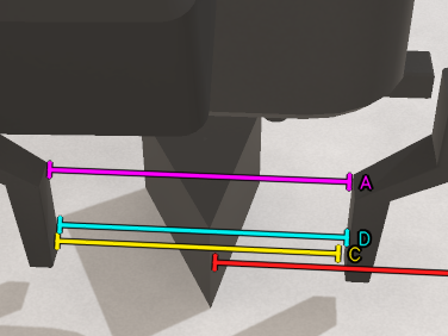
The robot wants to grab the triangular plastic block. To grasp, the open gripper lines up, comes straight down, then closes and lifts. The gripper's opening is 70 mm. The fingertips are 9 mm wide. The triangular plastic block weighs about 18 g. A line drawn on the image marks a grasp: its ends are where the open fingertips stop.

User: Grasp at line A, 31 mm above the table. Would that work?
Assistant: No
